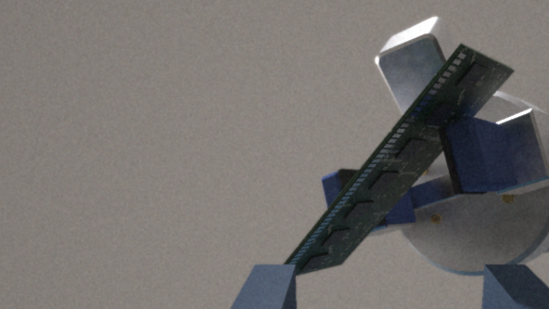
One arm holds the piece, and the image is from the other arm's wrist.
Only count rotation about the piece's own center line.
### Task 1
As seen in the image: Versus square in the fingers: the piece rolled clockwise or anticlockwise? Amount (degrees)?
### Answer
27 degrees anticlockwise
